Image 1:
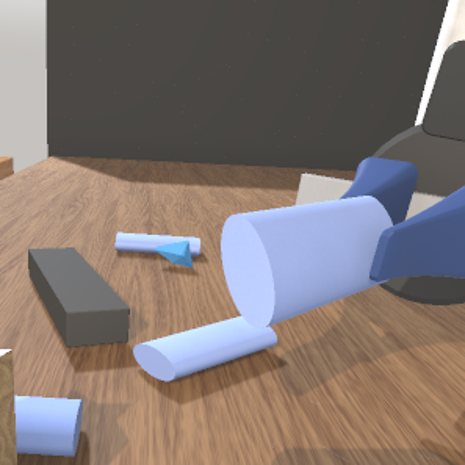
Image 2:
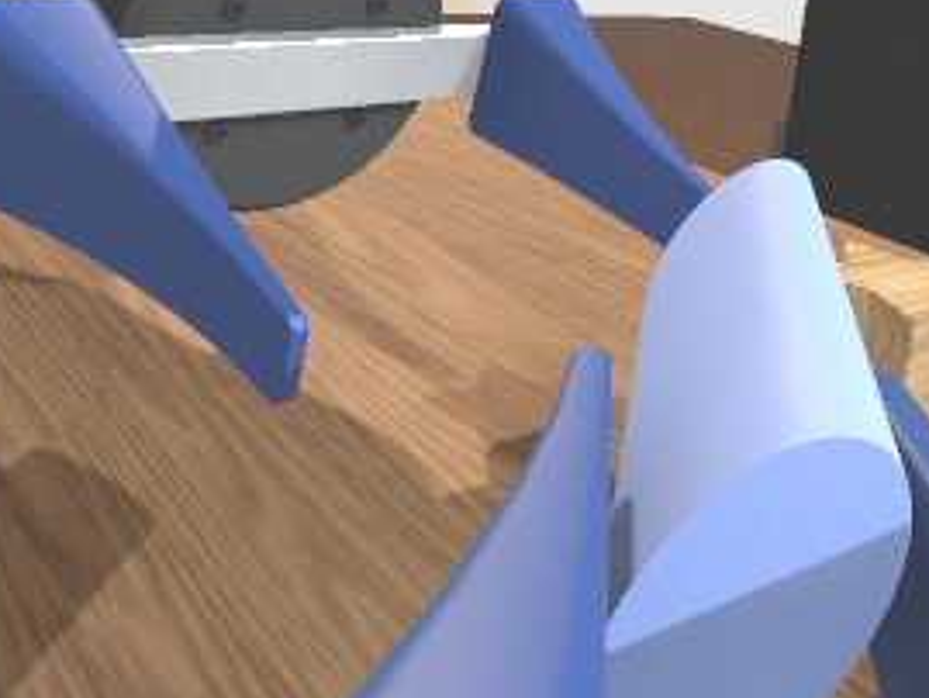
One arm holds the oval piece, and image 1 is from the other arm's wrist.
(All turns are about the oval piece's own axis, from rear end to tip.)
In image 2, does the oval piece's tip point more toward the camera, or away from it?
Away
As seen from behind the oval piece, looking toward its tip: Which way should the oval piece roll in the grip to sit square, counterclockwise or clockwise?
Counterclockwise
